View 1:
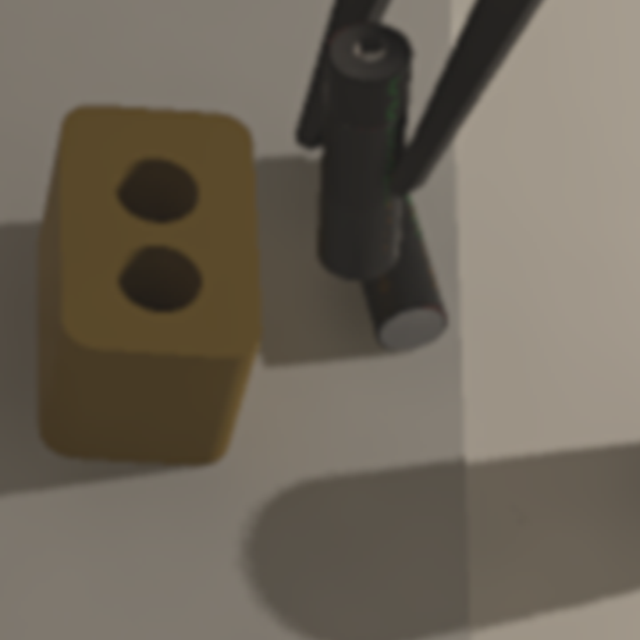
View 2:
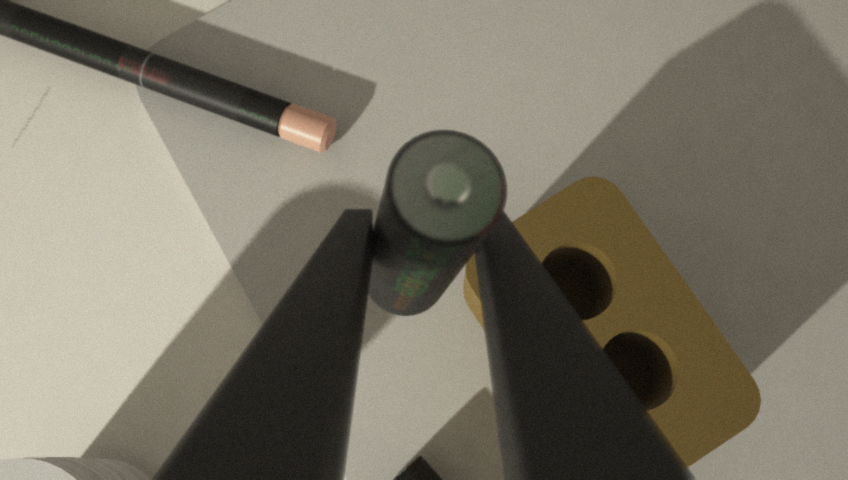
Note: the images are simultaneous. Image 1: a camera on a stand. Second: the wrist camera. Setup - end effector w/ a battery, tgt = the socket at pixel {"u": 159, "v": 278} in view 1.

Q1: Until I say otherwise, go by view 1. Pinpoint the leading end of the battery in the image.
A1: (357, 251)
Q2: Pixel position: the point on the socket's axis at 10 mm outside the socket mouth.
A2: (168, 244)
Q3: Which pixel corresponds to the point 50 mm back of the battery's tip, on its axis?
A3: (369, 51)
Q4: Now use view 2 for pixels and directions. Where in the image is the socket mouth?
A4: (577, 281)
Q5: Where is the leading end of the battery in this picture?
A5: (404, 275)
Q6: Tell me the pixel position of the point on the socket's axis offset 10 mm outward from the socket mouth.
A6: (584, 274)
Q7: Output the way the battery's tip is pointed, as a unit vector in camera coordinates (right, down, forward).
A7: [-0.12, 0.24, 0.96]
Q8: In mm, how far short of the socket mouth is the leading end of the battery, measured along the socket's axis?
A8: 30 mm
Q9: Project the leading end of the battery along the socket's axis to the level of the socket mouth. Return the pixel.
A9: (412, 296)
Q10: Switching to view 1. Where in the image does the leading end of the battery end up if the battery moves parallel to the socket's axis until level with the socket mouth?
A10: (323, 355)
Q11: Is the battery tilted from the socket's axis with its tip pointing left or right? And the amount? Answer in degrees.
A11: right, 9.3 degrees
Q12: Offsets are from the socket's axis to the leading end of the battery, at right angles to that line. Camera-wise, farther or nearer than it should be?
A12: Nearer
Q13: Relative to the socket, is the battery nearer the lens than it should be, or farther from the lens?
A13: Nearer
